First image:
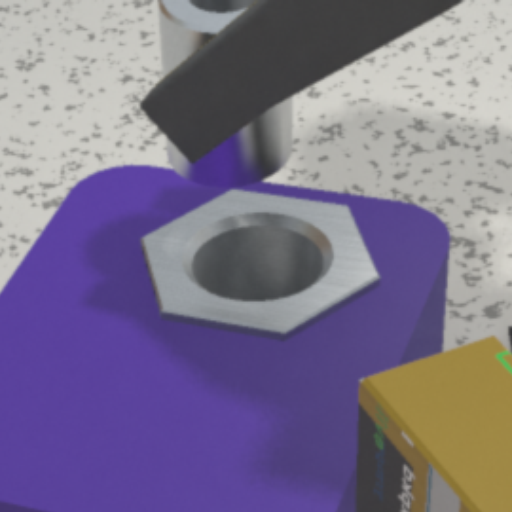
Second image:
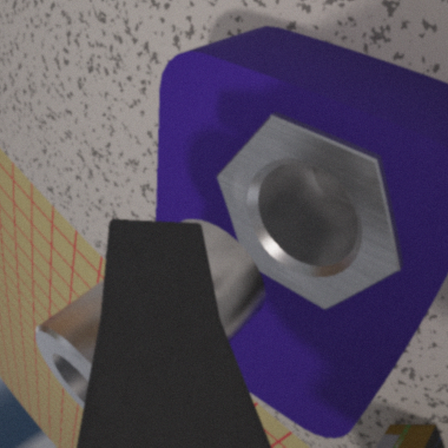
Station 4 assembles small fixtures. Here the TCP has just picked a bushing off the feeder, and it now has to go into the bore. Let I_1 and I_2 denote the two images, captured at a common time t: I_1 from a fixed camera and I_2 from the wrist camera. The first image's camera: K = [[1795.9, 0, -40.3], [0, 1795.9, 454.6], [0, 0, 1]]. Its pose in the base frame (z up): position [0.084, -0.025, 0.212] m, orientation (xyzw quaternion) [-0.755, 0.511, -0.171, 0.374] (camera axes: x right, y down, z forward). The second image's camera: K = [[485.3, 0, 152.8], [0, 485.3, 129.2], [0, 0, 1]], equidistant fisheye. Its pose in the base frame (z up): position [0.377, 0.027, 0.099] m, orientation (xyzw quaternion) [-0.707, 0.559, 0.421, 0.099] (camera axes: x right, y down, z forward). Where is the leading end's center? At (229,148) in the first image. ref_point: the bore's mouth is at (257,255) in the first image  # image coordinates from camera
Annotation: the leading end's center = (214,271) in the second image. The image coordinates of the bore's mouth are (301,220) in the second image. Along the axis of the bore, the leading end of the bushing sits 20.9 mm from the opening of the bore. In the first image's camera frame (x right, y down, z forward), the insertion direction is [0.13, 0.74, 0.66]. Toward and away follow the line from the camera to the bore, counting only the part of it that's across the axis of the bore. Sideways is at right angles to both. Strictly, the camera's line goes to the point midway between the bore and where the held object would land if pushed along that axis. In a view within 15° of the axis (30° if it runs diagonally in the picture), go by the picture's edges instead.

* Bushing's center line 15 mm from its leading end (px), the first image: (227,70)
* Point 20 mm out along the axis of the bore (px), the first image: (255,154)
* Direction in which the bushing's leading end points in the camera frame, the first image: [0.13, 0.69, 0.71]
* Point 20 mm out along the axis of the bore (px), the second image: (238,277)
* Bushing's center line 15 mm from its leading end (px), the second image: (150,327)
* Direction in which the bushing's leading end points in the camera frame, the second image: [0.69, -0.40, 0.61]
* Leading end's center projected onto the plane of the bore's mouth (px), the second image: (282,214)
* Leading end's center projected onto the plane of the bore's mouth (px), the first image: (232,254)

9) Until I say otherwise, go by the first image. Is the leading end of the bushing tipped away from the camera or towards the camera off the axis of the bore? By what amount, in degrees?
4° away

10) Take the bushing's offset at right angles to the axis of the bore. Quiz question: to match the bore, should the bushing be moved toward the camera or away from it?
Toward it

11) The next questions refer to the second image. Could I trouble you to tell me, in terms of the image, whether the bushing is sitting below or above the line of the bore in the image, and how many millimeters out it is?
Above, 3.3 mm

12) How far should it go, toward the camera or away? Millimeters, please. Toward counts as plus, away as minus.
+2.5 mm

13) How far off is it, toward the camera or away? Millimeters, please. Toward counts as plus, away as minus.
-2.5 mm
